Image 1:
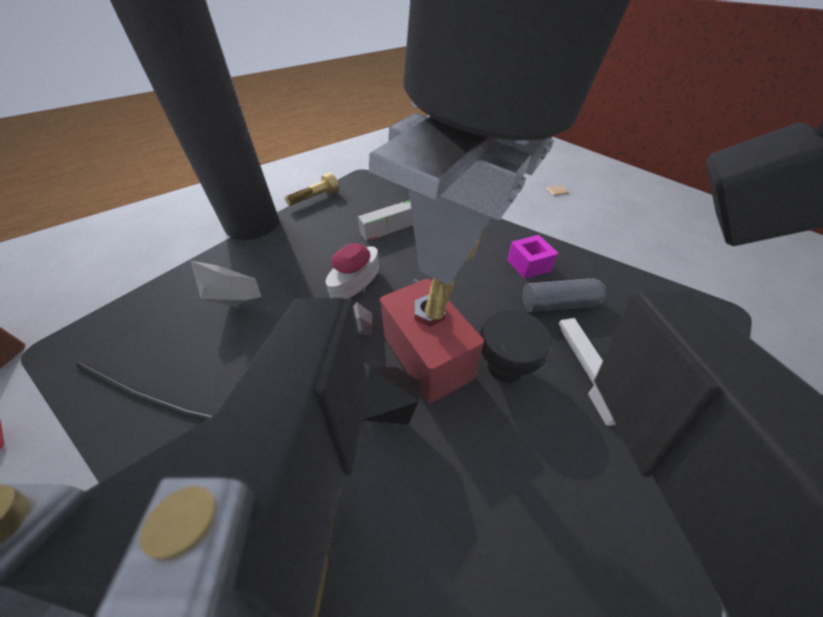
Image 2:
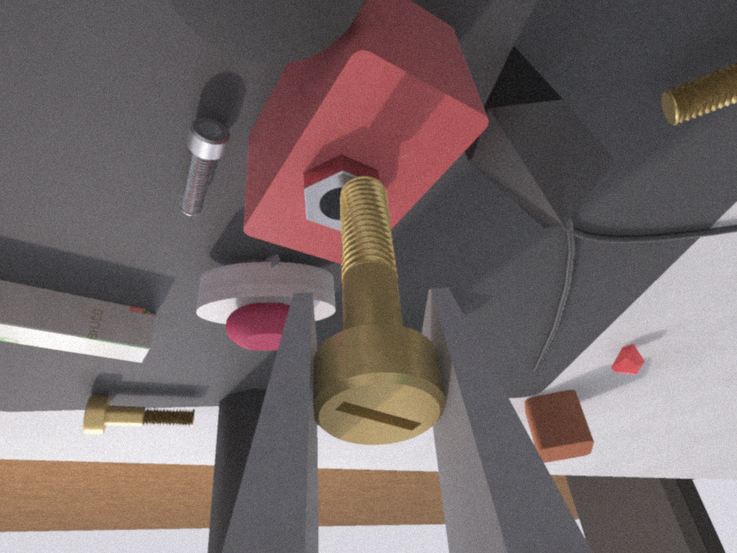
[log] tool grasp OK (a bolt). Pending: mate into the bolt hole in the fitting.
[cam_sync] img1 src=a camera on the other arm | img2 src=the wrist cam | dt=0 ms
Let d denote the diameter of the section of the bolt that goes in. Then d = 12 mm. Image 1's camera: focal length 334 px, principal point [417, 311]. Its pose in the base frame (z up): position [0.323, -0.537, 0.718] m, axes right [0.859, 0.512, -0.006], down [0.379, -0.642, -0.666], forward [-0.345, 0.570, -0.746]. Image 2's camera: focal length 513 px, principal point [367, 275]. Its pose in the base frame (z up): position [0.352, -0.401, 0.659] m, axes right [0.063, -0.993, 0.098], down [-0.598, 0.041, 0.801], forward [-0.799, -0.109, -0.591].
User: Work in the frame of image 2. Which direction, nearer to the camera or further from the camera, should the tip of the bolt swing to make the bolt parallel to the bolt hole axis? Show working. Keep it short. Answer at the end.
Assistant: If it were straight, the bolt would be seen about 45° from end-on
It's seen about 37° from end-on
Its tail end leans 45 - 37 = 8° nearer to the camera, so its tip points further from the camera
Final answer: nearer

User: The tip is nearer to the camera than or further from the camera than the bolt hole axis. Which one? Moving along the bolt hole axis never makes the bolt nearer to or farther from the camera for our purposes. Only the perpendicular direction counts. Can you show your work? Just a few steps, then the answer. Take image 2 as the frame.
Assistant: Image 2: tip at [363, 194], bolt hole at [342, 204]
Image 1: tip at [434, 312], bolt hole at [429, 306]
Let g be the gap along the axis, d the offset away from image 2's camera, and s the offset to the right in image 2
s ≈ 5.6 mm
In image 2 it looks -2.0 mm out along the axis: 0.71 g + 0.7 d - 0.02 s = -2.0
In image 1 it looks 3.0 mm across the axis (right is positive): -0.93 d - 0.36 s = 3.0
Solving: g = 2.7 mm, d = -5.4 mm
Final answer: nearer

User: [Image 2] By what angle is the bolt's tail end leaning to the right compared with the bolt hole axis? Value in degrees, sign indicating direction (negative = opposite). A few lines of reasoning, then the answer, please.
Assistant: Tip at [363, 194]
50 mm back along its center line: [375, 357]
If it were straight, that would be at [387, 375]
The difference has a component of 10.6 px to the left
At about 5.27 px/mm, that's 10.6 / 5.27 = 2.0 mm
Its tail end leans asin(2.0 / 50) = 2° that way, so its tip points to the right
Final answer: -2
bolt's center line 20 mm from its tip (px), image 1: [440, 289]
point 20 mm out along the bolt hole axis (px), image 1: [430, 283]
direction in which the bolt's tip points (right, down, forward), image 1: [-0.14, 0.64, 0.75]
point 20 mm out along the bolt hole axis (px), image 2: [348, 264]
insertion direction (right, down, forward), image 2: [-0.10, -0.80, 0.59]
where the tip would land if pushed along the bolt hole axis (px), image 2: [362, 187]
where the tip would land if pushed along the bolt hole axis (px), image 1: [434, 315]

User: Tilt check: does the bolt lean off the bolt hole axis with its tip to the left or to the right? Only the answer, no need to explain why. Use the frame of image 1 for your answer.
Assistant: left

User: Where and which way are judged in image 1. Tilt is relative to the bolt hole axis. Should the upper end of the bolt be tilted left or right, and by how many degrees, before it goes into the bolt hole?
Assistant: Left, 8 degrees
